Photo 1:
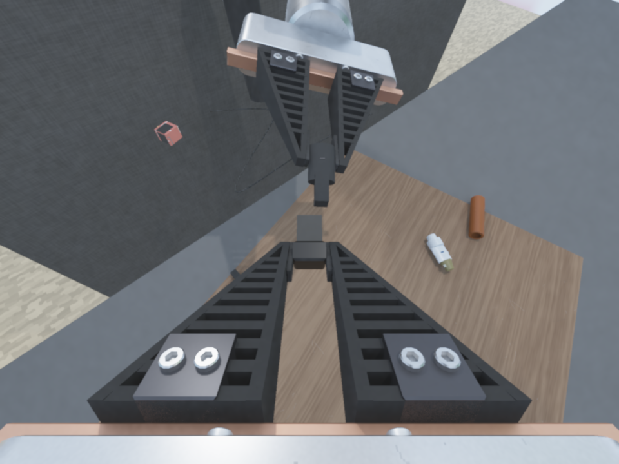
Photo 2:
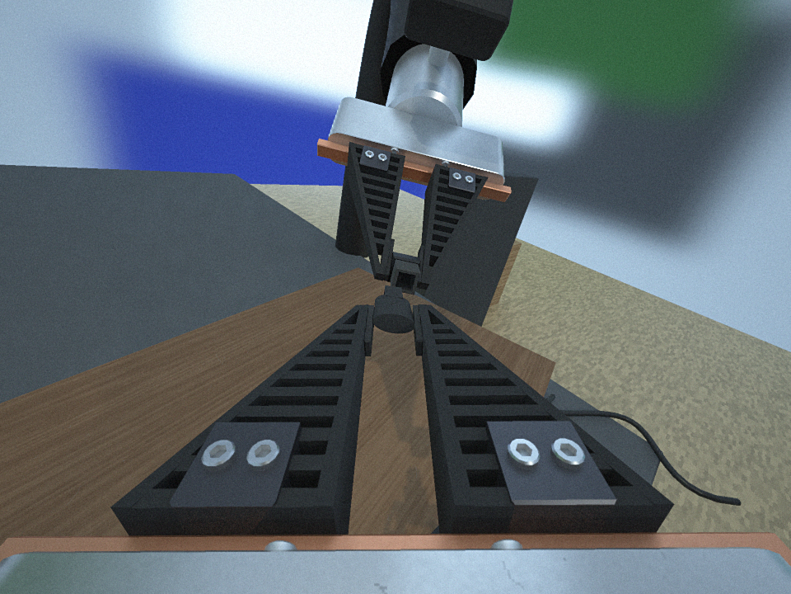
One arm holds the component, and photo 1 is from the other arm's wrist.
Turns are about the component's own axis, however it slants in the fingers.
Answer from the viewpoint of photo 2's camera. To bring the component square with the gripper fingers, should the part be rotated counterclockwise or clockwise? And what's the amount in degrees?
Counterclockwise, 10°
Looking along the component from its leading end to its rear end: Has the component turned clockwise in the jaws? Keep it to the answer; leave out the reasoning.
No
